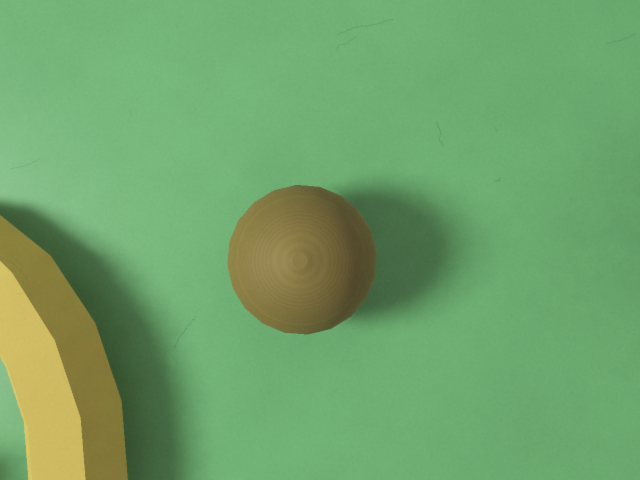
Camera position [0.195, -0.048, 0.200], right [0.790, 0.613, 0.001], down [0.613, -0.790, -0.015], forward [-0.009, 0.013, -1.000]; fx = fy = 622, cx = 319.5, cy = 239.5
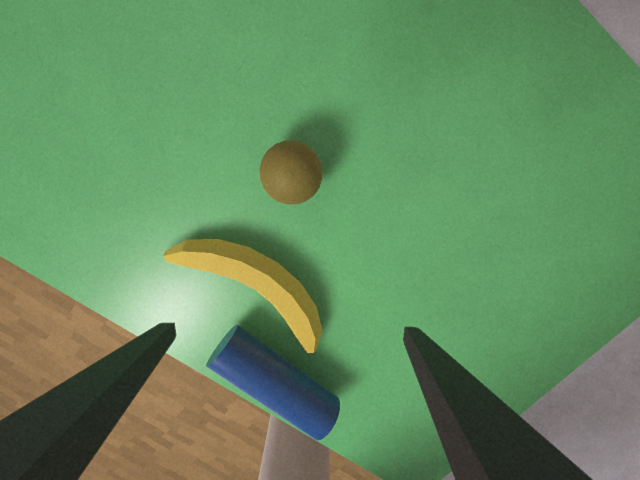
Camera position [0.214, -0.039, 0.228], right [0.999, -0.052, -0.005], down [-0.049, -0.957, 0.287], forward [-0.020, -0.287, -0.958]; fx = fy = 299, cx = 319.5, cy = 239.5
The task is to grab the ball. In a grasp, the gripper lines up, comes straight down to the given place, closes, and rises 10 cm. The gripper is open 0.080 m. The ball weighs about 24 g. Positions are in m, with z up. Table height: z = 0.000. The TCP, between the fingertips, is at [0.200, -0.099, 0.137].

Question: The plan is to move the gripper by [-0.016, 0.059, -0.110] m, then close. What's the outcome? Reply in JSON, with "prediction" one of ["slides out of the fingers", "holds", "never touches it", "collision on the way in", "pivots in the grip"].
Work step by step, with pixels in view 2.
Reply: Open fingertips: [213, 154] and [336, 156]
Their height above the table: 0.027 m
Way in: clear.
The fingers overlap it by 0.014 m from their tips.
They meet a corner or a slope.
That's too steep for friction to hold.
Answer: {"prediction": "slides out of the fingers"}
